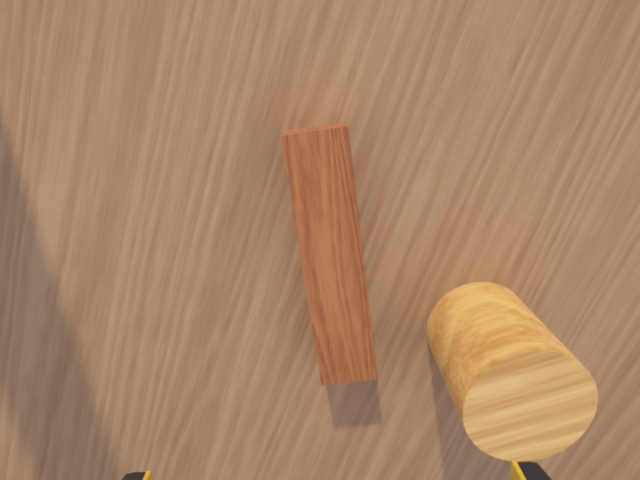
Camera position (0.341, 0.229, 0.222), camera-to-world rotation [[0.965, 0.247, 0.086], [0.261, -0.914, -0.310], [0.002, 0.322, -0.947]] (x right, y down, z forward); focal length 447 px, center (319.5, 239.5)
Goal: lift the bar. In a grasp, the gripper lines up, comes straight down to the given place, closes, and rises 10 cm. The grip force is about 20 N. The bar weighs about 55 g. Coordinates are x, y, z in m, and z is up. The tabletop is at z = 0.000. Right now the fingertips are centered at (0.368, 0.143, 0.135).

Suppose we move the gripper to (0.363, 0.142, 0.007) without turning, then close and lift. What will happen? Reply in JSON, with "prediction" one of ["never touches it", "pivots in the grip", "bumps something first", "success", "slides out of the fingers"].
{"prediction": "success"}

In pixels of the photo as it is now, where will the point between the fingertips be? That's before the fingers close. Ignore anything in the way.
(315, 270)

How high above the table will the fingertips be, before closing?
0.007 m
